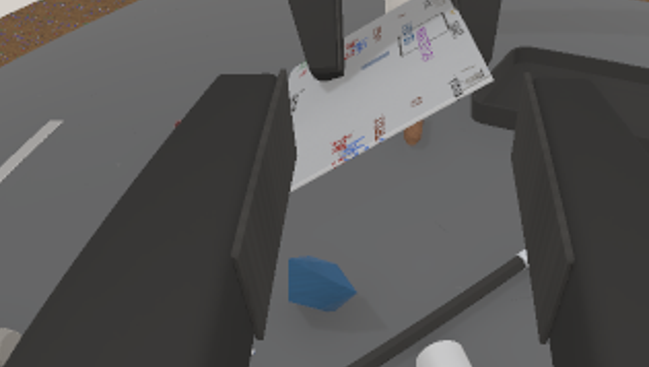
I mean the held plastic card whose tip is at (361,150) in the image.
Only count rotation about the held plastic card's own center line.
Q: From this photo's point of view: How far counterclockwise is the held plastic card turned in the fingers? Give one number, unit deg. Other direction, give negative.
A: 28

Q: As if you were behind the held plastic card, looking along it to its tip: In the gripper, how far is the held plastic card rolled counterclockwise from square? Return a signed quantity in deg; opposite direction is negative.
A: -28

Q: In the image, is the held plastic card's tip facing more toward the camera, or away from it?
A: Toward

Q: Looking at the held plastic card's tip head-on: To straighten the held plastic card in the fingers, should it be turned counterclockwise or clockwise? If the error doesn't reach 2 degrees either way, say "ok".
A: Clockwise

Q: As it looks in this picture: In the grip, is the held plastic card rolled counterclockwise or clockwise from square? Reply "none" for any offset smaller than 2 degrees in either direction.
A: Counterclockwise
